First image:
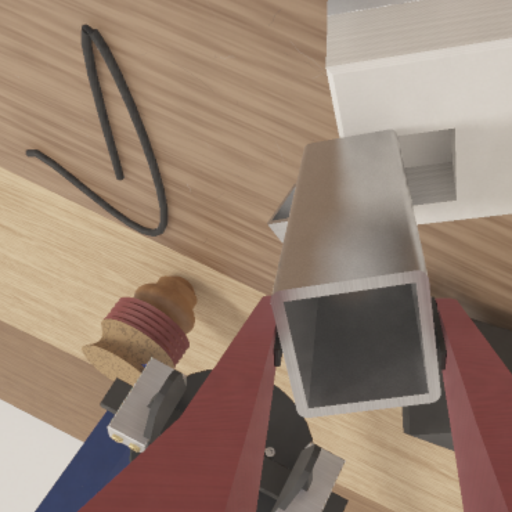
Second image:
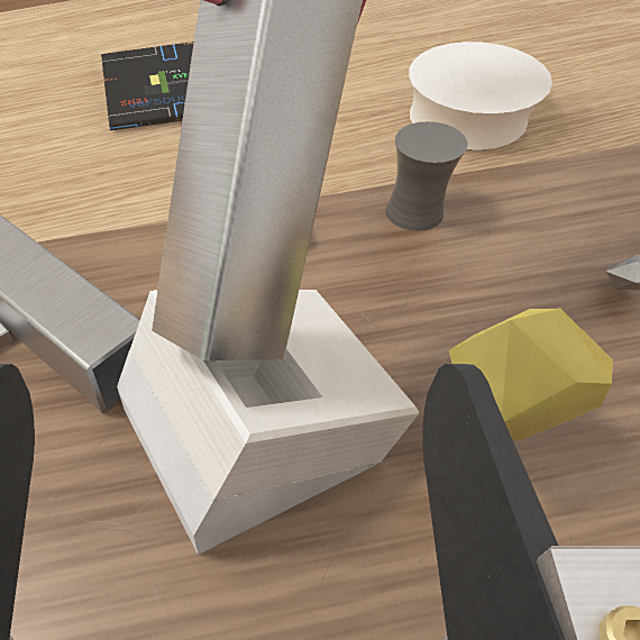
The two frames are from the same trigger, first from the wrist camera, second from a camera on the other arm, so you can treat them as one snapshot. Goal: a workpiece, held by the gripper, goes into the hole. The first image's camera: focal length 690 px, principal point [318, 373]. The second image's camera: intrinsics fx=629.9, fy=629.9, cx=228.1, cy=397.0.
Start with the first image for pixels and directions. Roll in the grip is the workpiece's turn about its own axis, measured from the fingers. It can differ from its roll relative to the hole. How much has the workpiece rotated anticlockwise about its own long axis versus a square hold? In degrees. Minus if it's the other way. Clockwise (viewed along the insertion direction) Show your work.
Across its tip, its midline runs from [311, 190] to [402, 175]
Square in the fingers, that would run from [310, 182] to [402, 183]
So it's rolled about 10° anticlockwise
=> 10
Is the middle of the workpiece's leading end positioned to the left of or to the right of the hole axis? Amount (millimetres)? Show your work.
Tip at [356, 182], hole at [409, 172]
Gap along the axis ≈ 7.1 mm
Pushed straight in, it lands at [356, 168]
Its miss has a component of 53.4 px to the left
Scale that way ≈ 3.02 px/mm
Offset = 53.4 / 3.02 = 17.7 mm
=> 17.7 mm left
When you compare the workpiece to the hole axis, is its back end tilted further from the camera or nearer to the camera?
Nearer
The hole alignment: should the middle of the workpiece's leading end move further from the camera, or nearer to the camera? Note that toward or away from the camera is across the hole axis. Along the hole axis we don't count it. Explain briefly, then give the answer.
The first image: tip at [356, 182], hole at [409, 172]
The second image: tip at [217, 344], hole at [261, 367]
Let g be the gap along the axis, d the offset away from the first image's camera, and s the offset to the right in the first image
s ≈ -17.7 mm
In the first image it looks 1.5 mm out along the axis: 0.66 g + 0.75 d + 0.04 s = 1.5
In the second image it looks 0.1 mm out along the axis: 0.82 g - 0.41 d + 0.4 s = 0.1
Solving: g = 7.1 mm, d = -3.3 mm
=> Further
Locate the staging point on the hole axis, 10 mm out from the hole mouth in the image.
[411, 193]
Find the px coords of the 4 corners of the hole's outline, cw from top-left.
[358, 141], [454, 128], [456, 200], [370, 210]
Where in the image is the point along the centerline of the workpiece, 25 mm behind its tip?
[356, 208]
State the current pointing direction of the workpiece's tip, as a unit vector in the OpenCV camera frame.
[0.04, -0.54, 0.84]
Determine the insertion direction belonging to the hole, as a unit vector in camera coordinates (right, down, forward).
[0.03, -0.84, 0.54]
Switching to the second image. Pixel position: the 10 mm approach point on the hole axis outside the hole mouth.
[274, 344]
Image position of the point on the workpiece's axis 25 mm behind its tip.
[232, 259]
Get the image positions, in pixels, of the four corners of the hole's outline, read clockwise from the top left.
[200, 338], [275, 334], [323, 397], [245, 407]
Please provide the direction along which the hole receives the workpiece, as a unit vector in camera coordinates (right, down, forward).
[-0.35, 0.70, 0.63]
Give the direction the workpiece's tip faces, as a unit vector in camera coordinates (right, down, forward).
[-0.18, 0.93, 0.32]
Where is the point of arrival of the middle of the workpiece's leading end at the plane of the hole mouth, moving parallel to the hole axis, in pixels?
[209, 361]
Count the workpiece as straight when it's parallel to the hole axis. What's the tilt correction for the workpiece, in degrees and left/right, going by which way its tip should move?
15° left
